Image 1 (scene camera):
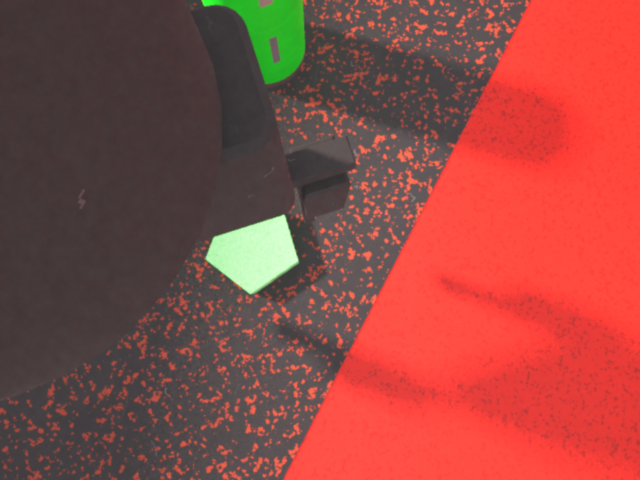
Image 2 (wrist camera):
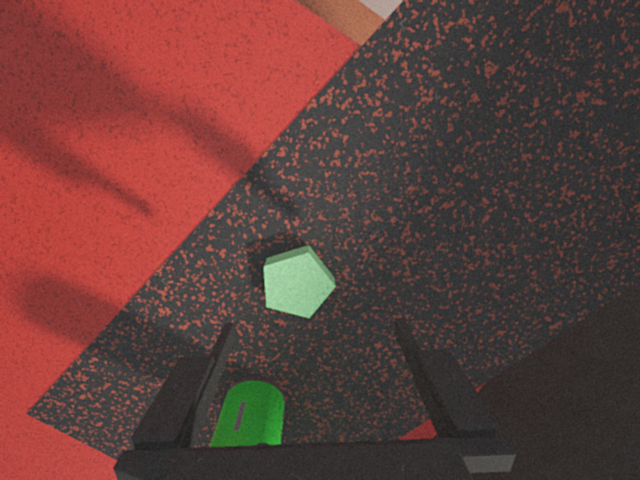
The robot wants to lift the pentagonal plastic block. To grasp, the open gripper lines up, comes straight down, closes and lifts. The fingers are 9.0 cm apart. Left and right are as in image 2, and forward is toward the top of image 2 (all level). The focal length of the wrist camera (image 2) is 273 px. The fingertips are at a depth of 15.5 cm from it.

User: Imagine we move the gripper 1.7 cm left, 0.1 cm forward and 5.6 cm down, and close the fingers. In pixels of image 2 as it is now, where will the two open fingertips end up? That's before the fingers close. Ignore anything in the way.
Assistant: (232, 280) and (351, 277)

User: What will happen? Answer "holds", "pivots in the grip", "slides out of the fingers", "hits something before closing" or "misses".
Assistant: holds
